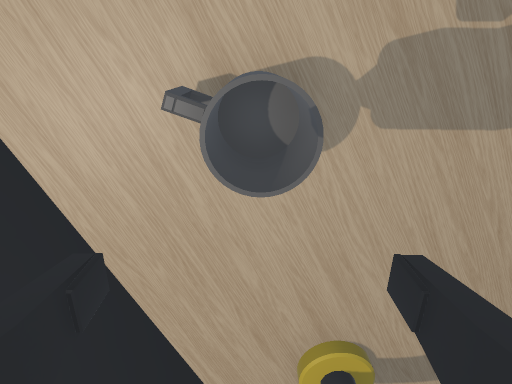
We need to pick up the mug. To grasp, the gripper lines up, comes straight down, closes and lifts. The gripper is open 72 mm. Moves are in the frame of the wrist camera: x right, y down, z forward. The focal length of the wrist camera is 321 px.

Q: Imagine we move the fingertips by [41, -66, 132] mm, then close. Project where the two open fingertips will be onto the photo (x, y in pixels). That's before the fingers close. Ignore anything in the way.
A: [261, 122] and [369, 124]

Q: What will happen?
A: It's held firmly, and lifts cleanly.

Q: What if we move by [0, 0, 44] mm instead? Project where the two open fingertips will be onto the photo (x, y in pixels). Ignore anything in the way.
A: [159, 243] and [342, 244]

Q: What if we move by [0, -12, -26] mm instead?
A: [37, 238] and [450, 240]

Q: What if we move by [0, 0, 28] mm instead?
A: [145, 250] and [355, 251]

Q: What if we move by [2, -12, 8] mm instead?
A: [127, 220] and [385, 222]

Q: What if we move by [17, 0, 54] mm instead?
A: [207, 239] and [377, 240]
